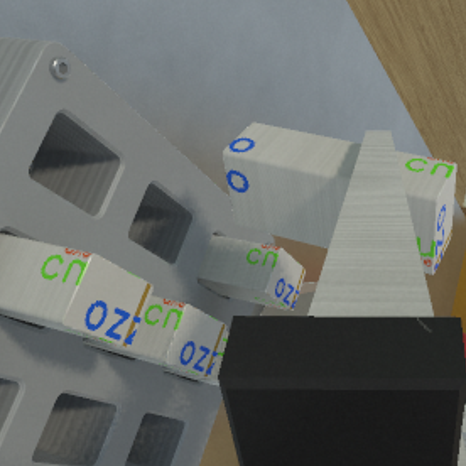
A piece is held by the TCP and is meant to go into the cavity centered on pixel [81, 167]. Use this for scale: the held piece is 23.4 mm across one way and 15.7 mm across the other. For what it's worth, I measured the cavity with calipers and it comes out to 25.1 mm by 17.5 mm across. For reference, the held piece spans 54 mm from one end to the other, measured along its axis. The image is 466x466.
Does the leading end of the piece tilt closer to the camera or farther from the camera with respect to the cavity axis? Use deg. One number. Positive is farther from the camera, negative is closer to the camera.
-3
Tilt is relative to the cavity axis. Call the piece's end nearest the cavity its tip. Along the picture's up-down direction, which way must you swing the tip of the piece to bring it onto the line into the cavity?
Downward
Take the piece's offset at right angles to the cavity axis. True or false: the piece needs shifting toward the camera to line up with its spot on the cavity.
True
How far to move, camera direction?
19.3 mm toward the camera.
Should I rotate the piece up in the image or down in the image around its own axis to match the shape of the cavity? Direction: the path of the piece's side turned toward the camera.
down
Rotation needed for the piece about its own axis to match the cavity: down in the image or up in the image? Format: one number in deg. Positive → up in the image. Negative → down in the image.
-31
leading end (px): [244, 174]
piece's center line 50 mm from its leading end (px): [429, 216]
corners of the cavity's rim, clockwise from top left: [61, 109], [125, 160], [99, 219], [29, 175]
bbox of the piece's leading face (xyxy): [221, 120, 264, 227]
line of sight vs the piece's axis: 61°
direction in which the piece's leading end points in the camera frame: [-0.94, -0.22, 0.28]
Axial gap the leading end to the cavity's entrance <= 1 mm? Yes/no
no
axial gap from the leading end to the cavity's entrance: 34.1 mm
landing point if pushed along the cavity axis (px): [137, 158]
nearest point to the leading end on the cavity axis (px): [196, 186]
